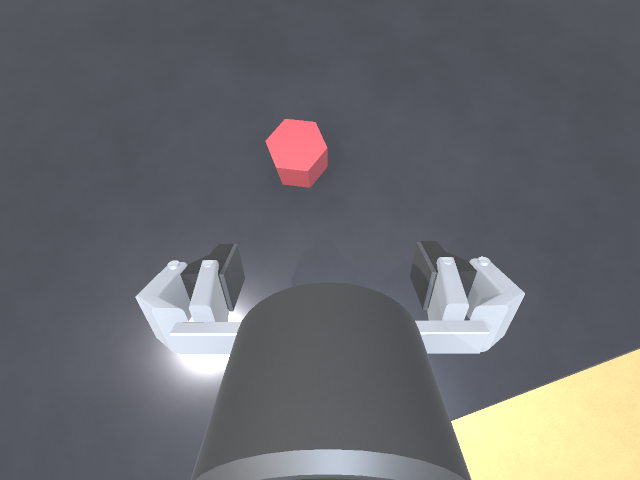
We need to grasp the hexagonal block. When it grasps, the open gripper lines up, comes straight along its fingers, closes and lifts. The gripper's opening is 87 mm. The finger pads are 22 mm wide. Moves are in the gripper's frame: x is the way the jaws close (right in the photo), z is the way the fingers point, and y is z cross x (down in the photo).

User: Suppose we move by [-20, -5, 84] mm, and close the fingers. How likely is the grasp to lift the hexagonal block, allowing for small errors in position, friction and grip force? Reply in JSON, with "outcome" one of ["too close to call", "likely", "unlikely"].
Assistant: {"outcome": "unlikely"}

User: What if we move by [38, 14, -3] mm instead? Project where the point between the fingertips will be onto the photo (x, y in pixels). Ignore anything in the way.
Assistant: [398, 283]

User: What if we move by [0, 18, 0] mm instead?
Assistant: [327, 287]
